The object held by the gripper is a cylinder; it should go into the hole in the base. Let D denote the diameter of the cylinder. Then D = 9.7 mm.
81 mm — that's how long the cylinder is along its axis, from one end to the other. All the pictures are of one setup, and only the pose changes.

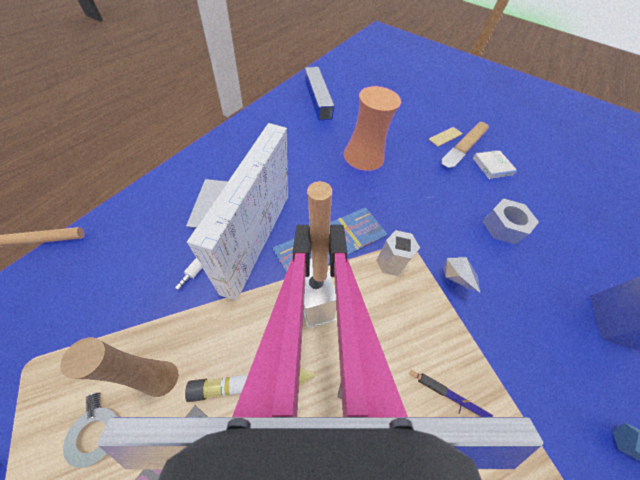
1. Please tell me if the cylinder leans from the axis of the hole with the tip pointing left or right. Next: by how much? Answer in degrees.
0°
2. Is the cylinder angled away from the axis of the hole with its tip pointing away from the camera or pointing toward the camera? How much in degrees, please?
0°
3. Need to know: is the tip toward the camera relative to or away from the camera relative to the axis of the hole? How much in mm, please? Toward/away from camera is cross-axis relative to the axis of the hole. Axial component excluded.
Away, 1.5 mm
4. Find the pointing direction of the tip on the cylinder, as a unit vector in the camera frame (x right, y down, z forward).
[0.00, 0.52, 0.85]

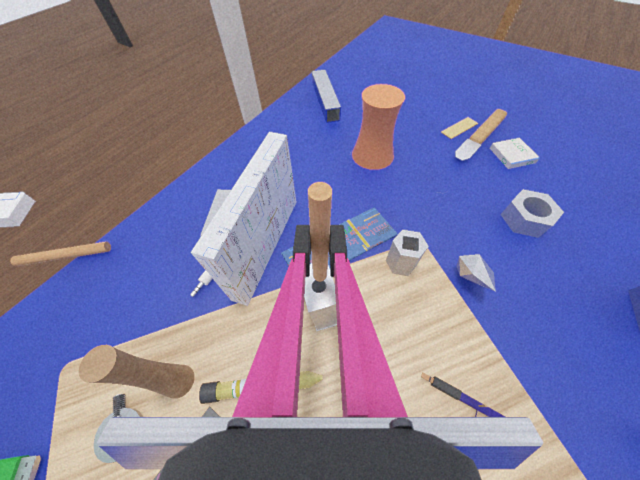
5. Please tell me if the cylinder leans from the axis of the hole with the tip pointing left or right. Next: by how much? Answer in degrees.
Left, 6°
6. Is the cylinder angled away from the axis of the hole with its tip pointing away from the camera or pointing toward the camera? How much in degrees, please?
Away, 2°
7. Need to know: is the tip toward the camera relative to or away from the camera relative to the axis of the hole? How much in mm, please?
Away, 2.8 mm
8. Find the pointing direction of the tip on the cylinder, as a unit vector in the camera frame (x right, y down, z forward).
[0.00, 0.52, 0.86]

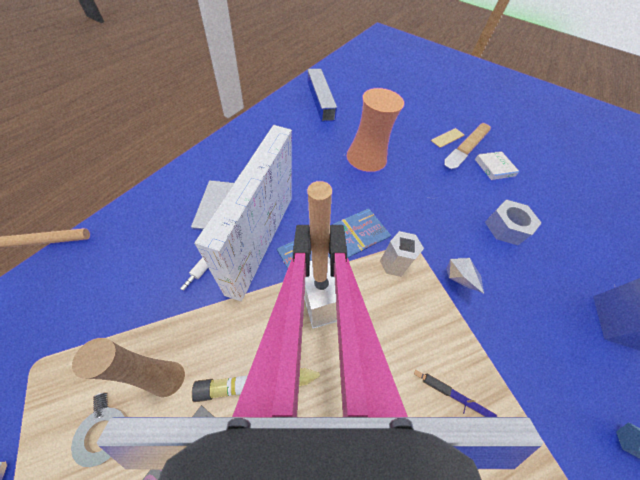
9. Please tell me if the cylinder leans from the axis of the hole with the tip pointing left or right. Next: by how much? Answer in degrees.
0°
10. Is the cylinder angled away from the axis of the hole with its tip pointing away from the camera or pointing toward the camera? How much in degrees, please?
0°
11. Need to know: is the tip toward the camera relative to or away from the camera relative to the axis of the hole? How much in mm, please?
Away, 1.2 mm
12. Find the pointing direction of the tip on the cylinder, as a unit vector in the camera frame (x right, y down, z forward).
[0.00, 0.52, 0.85]

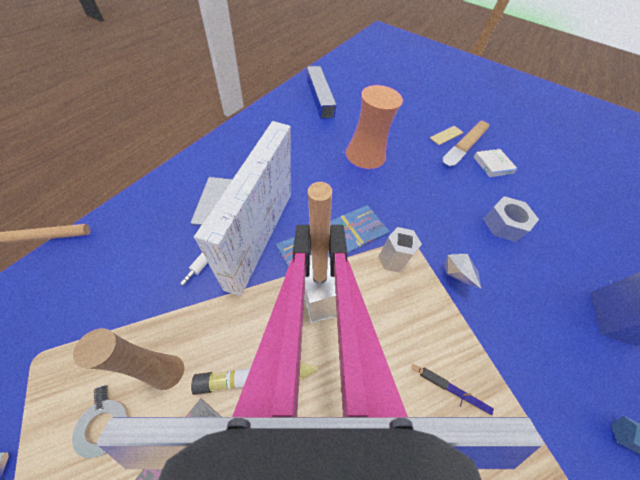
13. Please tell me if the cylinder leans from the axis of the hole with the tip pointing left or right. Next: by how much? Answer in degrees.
0°
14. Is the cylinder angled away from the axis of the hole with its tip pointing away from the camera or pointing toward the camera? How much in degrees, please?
0°
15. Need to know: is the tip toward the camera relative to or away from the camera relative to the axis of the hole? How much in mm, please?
Toward, 2.3 mm
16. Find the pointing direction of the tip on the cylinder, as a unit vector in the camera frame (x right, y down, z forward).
[0.00, 0.52, 0.86]

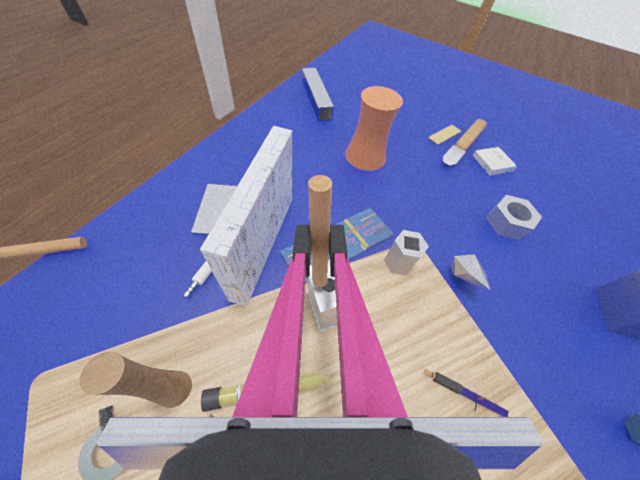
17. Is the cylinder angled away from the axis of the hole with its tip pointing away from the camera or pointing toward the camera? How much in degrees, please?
Toward, 6°
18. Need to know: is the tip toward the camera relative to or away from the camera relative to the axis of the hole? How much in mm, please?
Toward, 0.6 mm
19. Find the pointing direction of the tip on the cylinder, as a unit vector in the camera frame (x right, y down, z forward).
[0.00, 0.60, 0.80]

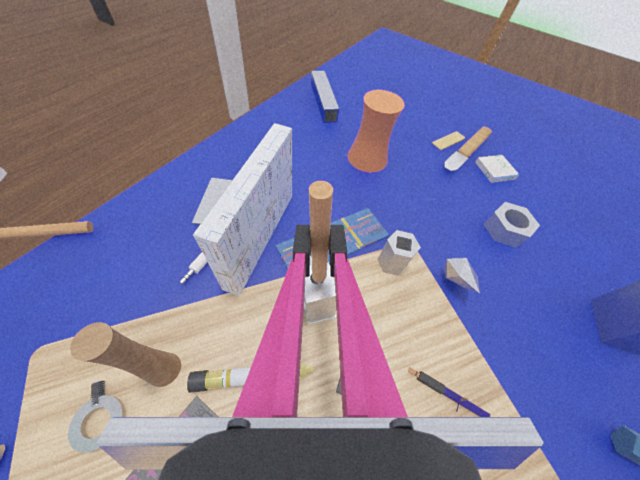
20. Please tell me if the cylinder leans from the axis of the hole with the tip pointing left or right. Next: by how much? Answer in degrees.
Left, 1°
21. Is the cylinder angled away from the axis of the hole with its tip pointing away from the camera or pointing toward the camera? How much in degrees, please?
0°
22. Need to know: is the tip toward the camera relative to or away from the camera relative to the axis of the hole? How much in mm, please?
Toward, 3.2 mm
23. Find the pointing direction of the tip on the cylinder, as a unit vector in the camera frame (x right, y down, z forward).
[-0.01, 0.53, 0.85]

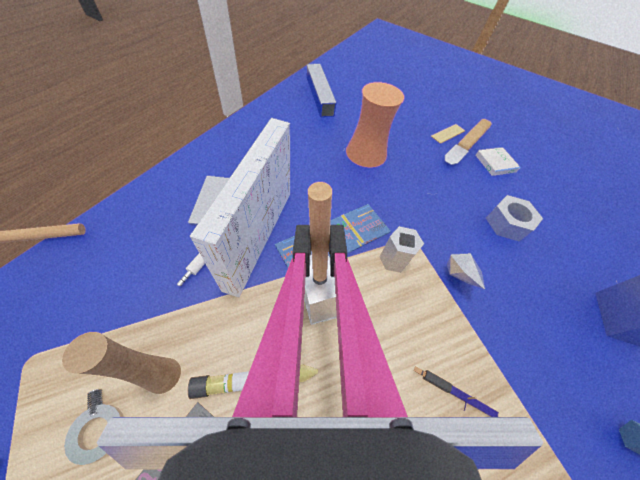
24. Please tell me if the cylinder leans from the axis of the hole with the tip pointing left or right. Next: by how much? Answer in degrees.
0°
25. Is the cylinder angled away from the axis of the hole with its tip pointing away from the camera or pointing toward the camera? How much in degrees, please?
0°
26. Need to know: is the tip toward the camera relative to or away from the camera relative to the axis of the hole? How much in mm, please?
0.0 mm
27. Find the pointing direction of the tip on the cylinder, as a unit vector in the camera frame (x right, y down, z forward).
[0.00, 0.52, 0.86]

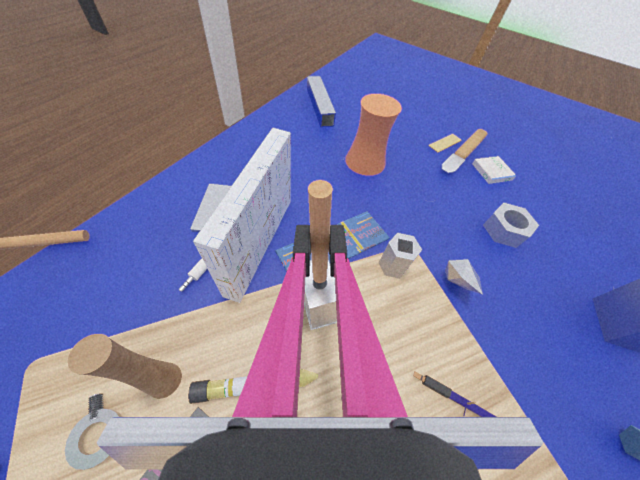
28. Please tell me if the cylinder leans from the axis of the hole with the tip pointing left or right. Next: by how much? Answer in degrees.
0°
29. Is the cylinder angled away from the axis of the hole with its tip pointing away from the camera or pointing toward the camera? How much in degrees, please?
0°
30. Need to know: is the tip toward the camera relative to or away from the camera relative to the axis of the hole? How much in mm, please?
0.0 mm
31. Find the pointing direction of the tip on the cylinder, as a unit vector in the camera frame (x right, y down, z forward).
[0.00, 0.54, 0.84]
